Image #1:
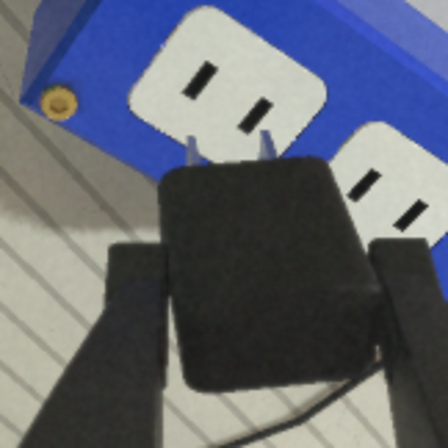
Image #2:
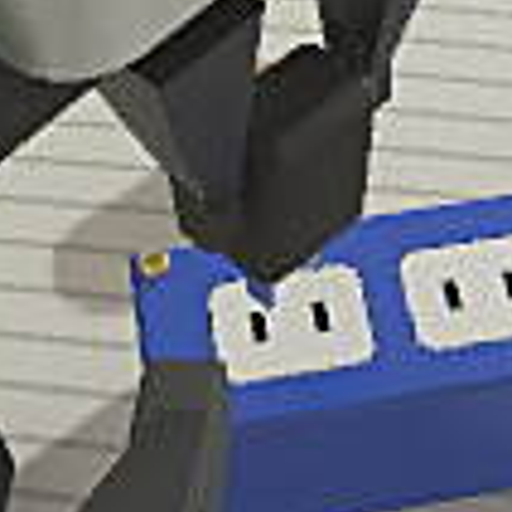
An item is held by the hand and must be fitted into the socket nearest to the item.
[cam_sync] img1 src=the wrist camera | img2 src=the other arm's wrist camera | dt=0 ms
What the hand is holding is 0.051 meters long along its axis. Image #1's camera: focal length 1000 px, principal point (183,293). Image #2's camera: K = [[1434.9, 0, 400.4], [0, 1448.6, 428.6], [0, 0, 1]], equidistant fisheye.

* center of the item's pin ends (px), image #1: (227,147)
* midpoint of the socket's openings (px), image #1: (227,98)
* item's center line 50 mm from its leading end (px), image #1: (284,348)
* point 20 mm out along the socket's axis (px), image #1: (238,153)
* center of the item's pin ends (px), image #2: (283,281)
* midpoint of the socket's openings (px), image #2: (289,321)
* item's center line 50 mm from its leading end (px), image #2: (292,96)
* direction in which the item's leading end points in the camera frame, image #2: [-0.09, 0.53, 0.85]
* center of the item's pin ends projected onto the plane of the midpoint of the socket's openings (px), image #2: (288,329)
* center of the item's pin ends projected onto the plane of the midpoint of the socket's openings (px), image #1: (219,104)

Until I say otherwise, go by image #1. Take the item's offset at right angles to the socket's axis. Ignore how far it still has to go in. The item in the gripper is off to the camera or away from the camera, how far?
Away from the camera, 0.9 mm.

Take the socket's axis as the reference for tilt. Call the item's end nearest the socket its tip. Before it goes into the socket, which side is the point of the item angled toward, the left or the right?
It's angled toward the left.

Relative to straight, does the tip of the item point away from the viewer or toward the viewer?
toward

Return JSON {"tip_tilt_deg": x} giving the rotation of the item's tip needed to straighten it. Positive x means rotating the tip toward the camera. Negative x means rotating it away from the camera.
{"tip_tilt_deg": -4}

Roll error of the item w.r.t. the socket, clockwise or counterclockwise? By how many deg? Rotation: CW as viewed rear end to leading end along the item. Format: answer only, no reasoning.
counterclockwise, 37°

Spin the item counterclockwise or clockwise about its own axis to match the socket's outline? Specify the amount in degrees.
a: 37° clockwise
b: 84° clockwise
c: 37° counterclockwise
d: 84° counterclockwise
a
